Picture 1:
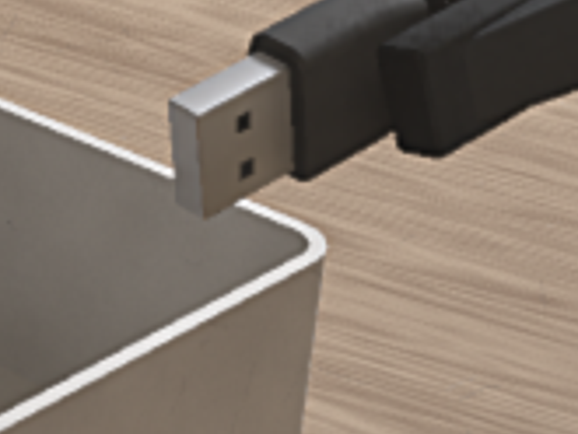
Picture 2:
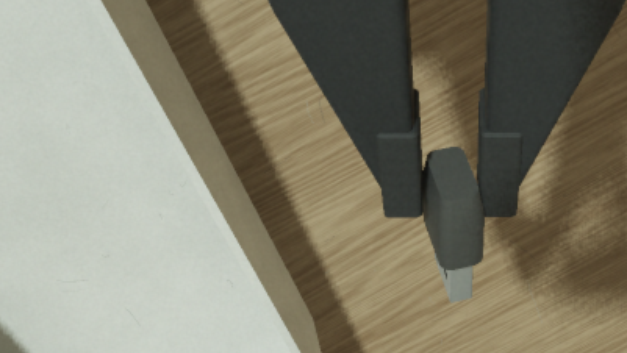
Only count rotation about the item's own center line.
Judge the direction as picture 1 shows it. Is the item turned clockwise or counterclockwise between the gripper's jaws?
Clockwise
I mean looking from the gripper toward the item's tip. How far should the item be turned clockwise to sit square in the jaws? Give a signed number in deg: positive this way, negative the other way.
+15
